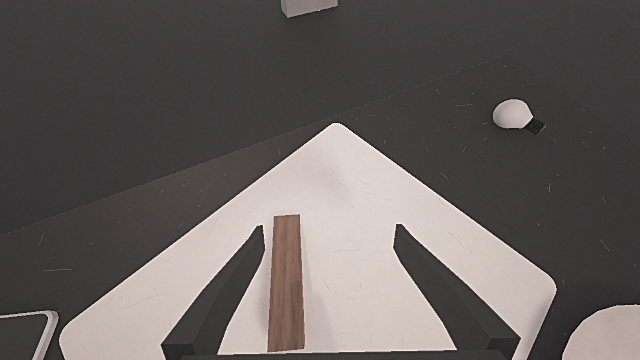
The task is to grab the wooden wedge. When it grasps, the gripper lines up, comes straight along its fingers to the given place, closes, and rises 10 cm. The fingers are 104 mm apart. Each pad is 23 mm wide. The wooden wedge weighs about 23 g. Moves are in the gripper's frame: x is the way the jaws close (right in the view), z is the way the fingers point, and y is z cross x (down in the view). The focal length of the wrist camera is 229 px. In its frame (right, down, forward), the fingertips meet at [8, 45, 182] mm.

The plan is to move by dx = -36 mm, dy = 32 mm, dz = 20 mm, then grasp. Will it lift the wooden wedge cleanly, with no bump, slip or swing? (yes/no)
yes

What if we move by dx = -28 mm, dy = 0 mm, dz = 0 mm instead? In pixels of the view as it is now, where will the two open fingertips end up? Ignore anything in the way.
[228, 238] and [359, 236]

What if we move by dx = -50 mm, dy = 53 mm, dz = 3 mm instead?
[213, 287] and [331, 285]
